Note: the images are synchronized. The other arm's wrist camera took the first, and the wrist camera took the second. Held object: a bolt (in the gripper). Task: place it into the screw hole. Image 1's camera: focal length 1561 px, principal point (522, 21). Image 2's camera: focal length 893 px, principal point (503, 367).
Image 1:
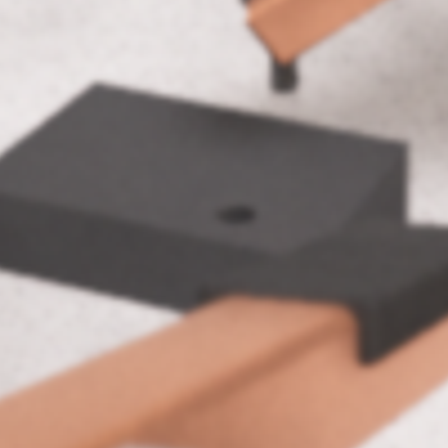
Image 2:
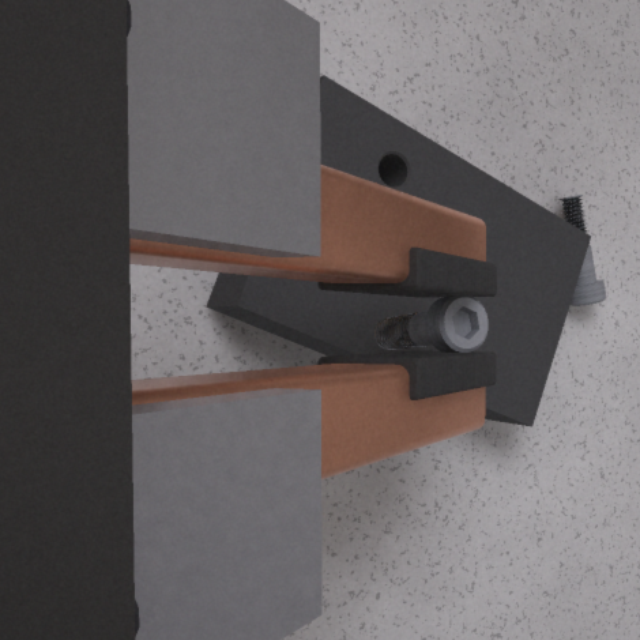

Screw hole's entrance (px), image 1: (236, 212)
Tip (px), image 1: (283, 87)
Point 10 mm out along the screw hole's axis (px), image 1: (235, 163)
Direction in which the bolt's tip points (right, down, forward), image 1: [-0.06, 0.87, 0.48]
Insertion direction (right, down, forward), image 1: [-0.05, 0.91, 0.41]
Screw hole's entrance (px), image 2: (394, 170)
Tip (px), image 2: (388, 334)
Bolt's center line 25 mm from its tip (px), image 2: (463, 323)
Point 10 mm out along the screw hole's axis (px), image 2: (420, 162)
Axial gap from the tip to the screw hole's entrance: 9 mm
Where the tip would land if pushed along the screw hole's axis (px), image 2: (365, 333)
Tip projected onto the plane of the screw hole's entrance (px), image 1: (284, 129)
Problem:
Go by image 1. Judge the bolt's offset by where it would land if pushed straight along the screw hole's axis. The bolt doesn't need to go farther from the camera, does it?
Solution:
No, it doesn't.
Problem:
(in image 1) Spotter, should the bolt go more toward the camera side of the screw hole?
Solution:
Yes
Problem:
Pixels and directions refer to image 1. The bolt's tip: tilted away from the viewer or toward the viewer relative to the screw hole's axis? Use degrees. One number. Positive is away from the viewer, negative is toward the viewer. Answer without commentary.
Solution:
5
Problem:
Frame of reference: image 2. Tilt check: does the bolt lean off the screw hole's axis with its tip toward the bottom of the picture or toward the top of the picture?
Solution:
Down
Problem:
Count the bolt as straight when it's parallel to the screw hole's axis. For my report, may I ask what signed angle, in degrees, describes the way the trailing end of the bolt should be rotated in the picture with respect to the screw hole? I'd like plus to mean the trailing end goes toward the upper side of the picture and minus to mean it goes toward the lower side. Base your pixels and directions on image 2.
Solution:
-5°
